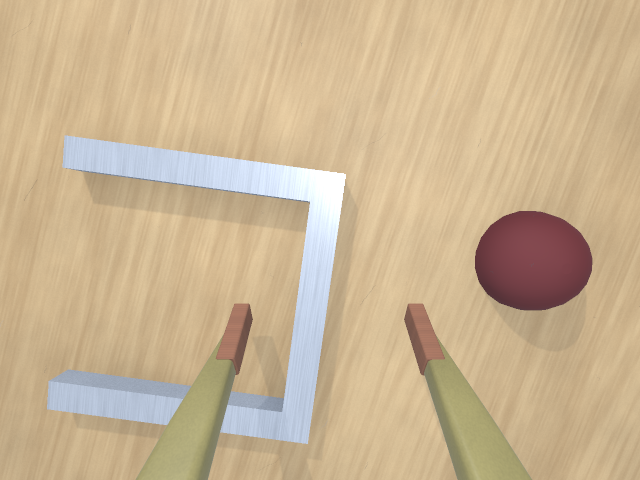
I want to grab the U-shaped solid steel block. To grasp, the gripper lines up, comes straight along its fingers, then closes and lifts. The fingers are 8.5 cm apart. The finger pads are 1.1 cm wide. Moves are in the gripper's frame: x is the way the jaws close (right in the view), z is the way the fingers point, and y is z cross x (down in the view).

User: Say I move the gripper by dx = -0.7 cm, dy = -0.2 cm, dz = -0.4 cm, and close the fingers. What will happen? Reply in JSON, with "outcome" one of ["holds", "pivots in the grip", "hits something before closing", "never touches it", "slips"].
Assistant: {"outcome": "never touches it"}
